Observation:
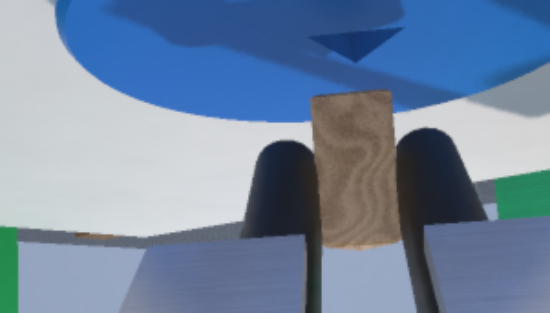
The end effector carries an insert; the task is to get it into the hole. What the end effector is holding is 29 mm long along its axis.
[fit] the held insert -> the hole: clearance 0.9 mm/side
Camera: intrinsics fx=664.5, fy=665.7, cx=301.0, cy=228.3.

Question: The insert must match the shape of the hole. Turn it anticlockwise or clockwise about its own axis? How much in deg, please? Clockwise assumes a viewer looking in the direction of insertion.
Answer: 0.0 degrees

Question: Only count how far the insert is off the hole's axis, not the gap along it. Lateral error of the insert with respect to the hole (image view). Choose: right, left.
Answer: Left

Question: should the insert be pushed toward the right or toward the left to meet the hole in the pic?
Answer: toward the right

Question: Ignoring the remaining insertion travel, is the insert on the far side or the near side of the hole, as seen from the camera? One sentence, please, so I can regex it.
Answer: It is on the far side.

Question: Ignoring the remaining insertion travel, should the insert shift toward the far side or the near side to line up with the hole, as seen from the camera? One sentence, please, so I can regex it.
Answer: It should shift toward the near side.

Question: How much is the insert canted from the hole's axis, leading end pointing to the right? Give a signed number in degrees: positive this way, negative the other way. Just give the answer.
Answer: 0.0
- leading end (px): [350, 97]
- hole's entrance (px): [355, 43]
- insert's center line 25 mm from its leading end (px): [360, 224]
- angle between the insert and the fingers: 53.3 degrees
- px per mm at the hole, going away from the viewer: 2.0
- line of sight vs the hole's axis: 67.7 degrees
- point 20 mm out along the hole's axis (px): [363, 143]
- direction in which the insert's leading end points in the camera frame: [-0.07, -0.99, 0.12]
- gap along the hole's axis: 10 mm
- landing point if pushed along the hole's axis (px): [346, 48]
